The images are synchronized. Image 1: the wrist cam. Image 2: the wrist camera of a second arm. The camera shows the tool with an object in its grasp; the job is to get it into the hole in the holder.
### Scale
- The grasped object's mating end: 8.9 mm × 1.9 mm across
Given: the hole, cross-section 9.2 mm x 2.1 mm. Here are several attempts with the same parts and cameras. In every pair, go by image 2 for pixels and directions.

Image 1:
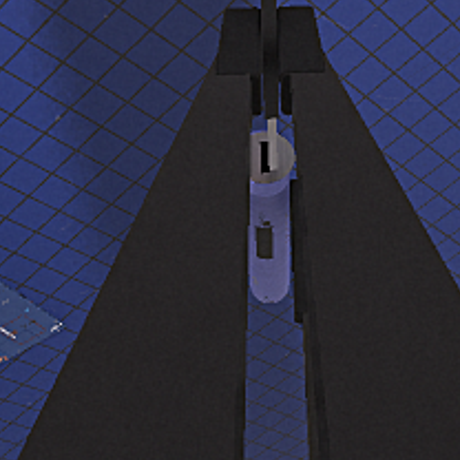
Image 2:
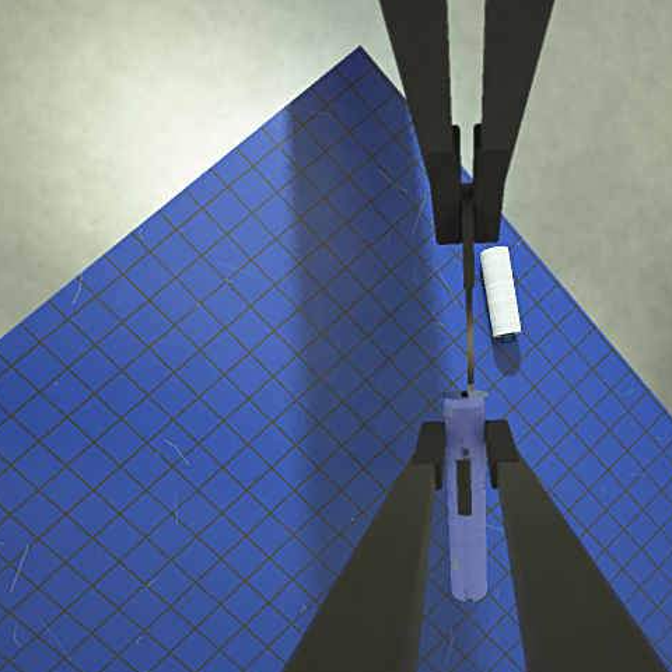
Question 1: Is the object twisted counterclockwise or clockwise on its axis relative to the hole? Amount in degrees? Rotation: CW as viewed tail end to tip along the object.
0.0°

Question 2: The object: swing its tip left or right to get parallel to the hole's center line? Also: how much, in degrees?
0.0°

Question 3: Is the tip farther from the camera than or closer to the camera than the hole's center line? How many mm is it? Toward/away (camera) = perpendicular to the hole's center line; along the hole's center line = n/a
2.0 mm closer

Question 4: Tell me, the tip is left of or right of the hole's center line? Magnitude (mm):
2.0 mm right

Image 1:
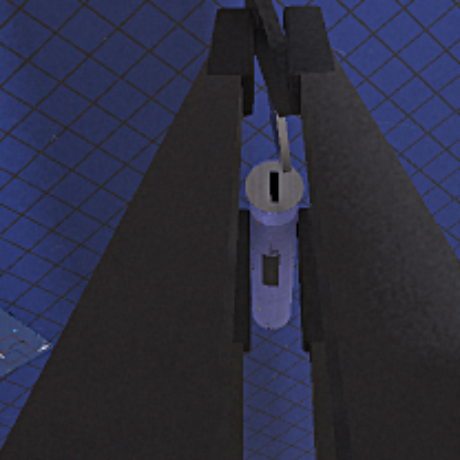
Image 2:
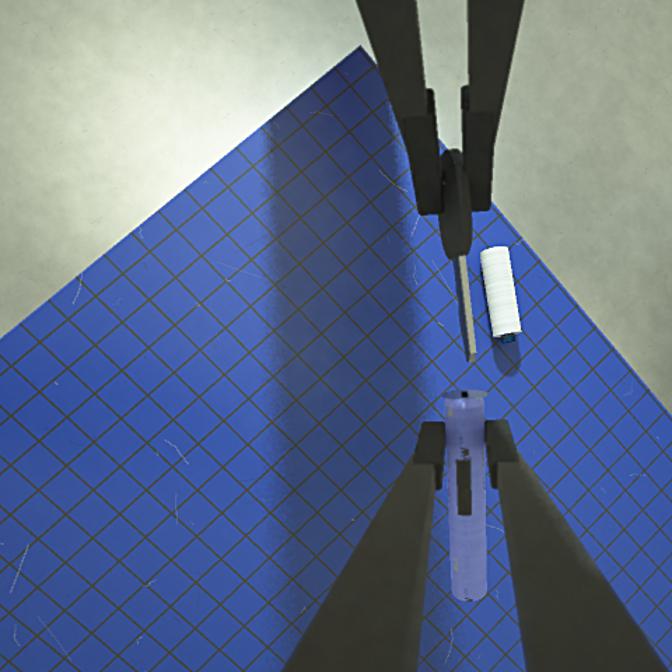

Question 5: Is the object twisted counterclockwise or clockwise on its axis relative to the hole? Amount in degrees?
14.4° counterclockwise

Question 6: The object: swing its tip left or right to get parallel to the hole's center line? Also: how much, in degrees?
5.4° left

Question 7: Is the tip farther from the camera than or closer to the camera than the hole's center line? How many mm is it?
0.1 mm farther

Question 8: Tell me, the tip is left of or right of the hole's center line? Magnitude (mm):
2.1 mm right

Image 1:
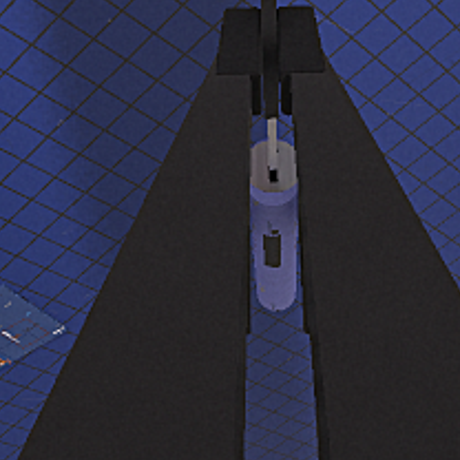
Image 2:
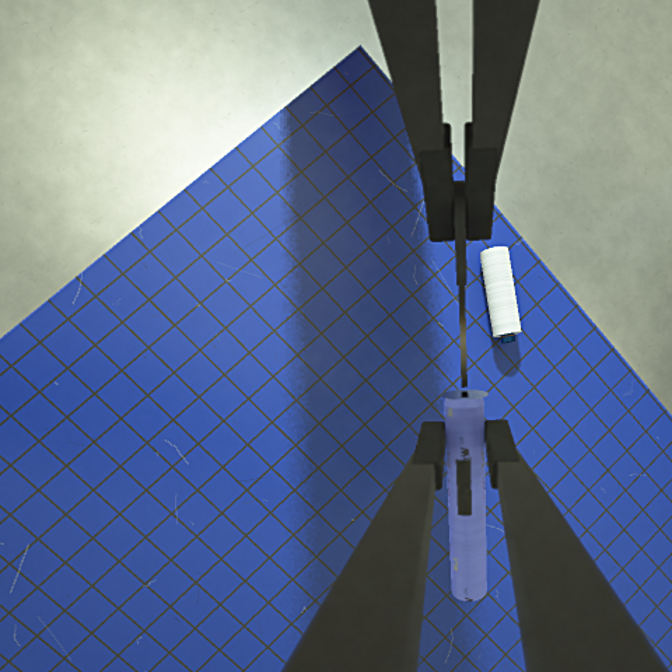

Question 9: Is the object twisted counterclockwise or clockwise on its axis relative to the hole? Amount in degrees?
0.0°

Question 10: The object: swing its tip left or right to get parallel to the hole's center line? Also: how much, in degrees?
0.0°

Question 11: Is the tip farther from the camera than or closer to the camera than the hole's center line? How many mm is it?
0.0 mm

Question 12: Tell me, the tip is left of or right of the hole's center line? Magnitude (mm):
0.0 mm

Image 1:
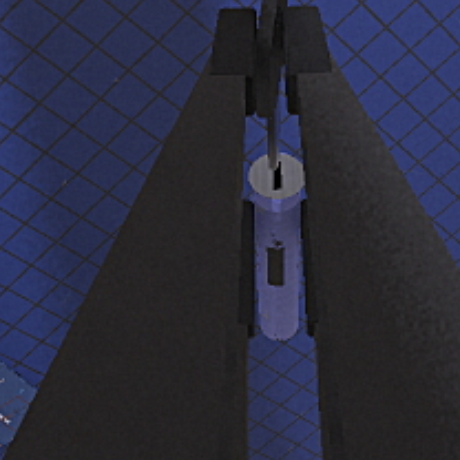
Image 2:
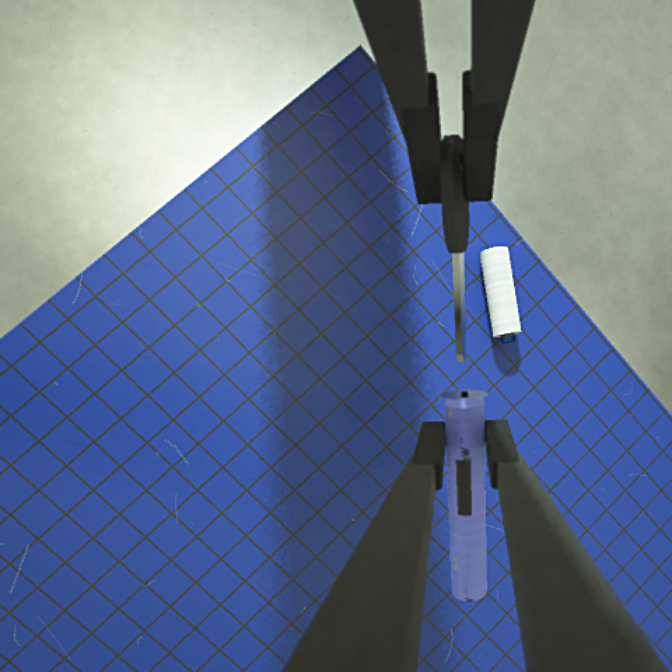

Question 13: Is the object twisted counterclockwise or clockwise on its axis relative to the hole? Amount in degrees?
9.0° clockwise

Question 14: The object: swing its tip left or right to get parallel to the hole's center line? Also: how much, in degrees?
0.3° left

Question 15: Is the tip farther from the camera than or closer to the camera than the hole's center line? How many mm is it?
4.4 mm closer

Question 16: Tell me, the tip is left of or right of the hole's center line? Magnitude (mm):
0.6 mm left

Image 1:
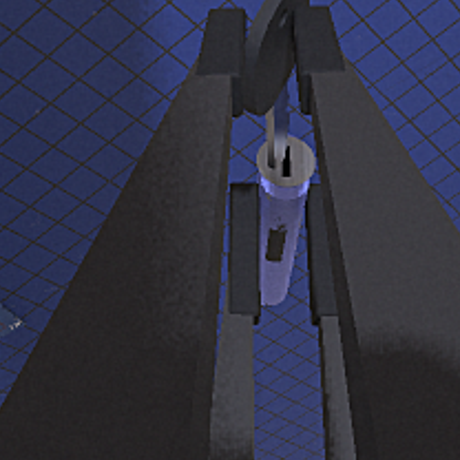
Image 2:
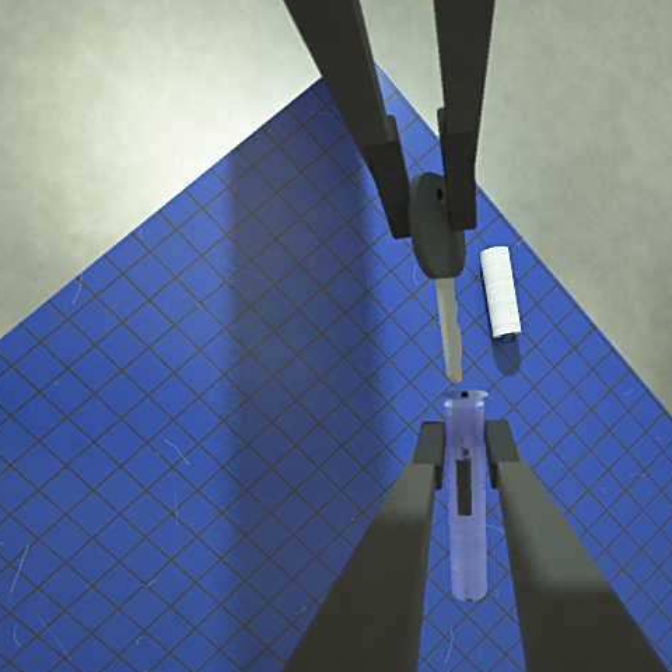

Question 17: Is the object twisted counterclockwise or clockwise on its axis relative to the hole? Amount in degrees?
25.4° clockwise

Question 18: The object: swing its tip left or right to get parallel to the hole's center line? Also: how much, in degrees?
4.8° left

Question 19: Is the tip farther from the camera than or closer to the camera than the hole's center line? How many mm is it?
2.7 mm closer

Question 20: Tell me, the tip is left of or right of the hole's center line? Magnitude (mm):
2.2 mm left

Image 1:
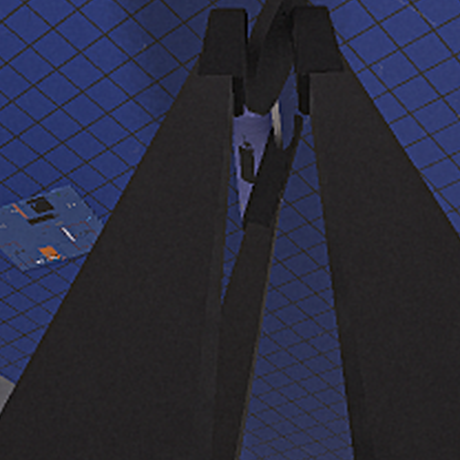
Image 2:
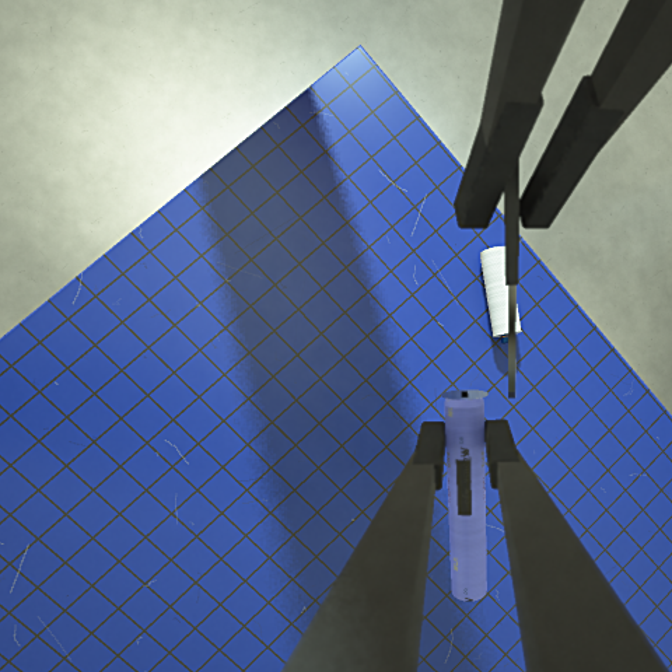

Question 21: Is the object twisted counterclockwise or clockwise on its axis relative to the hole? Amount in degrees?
7.3° clockwise

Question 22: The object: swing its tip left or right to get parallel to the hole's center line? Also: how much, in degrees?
0.3° left

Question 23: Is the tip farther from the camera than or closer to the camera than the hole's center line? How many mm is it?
16.3 mm closer

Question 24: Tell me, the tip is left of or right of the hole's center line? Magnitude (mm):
14.0 mm right
